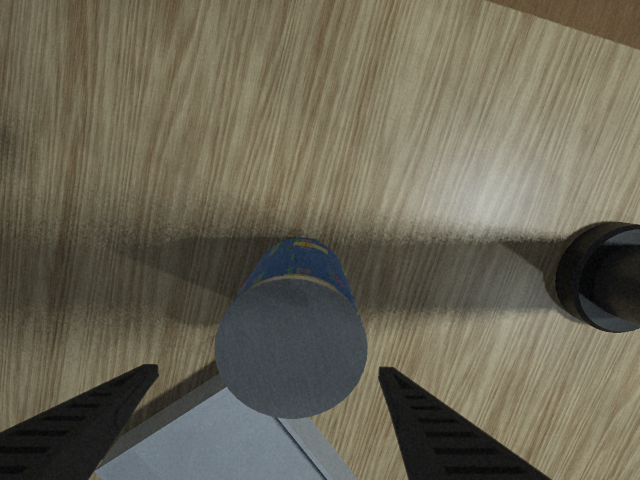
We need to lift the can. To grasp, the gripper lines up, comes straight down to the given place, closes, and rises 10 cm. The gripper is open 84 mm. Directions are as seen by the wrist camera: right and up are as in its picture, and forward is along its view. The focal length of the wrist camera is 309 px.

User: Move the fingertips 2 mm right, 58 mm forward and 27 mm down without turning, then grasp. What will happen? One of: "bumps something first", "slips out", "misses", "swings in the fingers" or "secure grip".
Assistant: slips out
